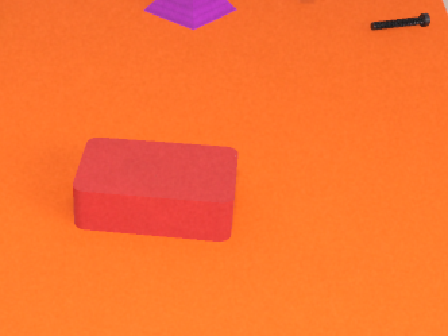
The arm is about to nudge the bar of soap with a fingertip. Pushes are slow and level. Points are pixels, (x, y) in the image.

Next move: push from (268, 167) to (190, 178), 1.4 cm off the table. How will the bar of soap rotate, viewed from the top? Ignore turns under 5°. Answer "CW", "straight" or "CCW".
straight
